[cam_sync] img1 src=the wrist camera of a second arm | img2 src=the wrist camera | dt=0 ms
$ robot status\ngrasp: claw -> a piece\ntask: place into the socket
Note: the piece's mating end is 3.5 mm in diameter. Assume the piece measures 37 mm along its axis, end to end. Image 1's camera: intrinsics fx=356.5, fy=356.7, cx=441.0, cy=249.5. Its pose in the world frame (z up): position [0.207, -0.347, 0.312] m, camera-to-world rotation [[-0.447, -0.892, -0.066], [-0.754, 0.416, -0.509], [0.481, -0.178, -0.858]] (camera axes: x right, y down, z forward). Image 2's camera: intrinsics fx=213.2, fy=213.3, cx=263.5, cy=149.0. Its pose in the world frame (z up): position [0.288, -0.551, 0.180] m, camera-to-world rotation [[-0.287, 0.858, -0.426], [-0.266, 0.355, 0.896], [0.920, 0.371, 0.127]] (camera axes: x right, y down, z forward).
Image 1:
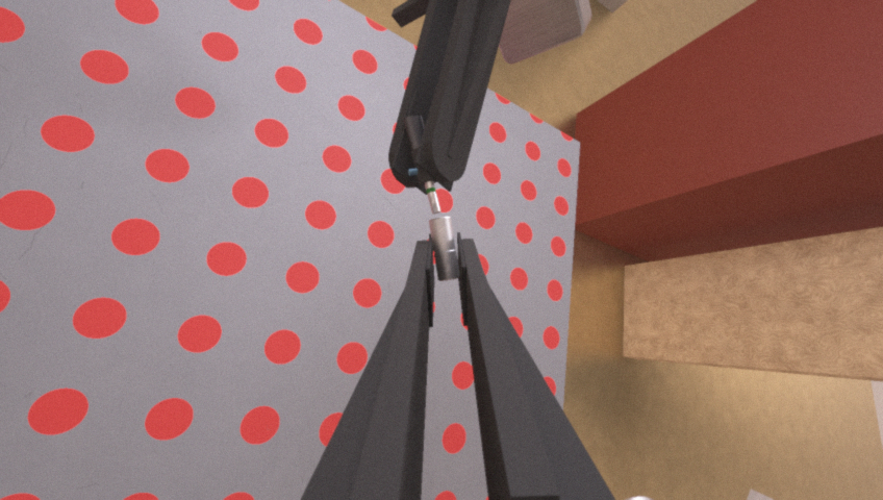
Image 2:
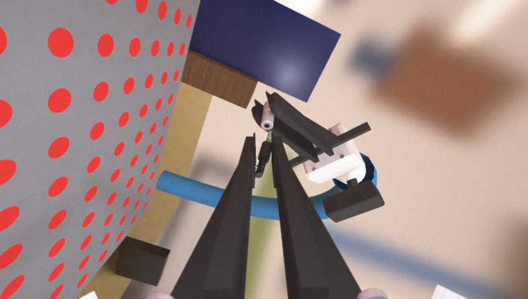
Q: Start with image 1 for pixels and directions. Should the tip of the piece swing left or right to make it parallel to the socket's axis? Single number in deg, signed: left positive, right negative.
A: 5.1
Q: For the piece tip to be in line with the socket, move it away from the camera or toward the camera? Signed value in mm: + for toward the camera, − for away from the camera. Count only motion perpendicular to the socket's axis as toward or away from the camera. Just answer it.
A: -6
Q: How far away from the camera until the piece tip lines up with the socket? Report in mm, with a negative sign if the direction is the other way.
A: 6
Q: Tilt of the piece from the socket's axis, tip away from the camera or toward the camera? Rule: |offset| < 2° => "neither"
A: toward
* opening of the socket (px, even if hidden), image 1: (439, 218)
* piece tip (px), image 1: (436, 212)
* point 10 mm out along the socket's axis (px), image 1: (435, 193)
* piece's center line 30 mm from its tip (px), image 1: (417, 136)
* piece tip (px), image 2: (270, 132)
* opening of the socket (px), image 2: (266, 125)
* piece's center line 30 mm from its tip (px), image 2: (261, 165)
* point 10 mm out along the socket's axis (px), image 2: (265, 135)
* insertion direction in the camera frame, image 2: [0.10, -0.75, 0.65]
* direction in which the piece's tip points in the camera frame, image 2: [0.21, -0.74, 0.64]
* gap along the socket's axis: 2 mm
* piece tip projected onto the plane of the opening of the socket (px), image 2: (270, 131)
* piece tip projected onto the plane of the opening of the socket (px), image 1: (437, 217)
